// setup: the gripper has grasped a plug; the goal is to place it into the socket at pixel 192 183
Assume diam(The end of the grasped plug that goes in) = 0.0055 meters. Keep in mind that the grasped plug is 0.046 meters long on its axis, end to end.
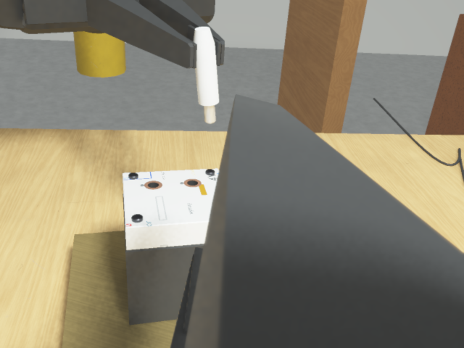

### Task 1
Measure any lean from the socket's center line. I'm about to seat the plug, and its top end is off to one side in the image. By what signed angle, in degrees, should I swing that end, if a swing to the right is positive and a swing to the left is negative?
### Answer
7°
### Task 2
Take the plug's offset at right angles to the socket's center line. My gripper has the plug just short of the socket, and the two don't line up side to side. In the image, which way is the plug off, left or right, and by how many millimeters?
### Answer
Right, 7.9 mm
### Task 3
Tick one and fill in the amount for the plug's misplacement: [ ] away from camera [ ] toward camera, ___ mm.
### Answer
Away from camera, 4.5 mm
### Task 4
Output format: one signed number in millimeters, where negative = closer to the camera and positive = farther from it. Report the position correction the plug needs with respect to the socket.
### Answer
-4.5
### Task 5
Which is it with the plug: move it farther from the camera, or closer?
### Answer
Move it closer to the camera, 4.5 mm.
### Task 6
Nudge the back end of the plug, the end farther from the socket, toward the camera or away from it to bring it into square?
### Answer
Away from it
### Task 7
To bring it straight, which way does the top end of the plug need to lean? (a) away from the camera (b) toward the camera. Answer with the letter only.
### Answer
a
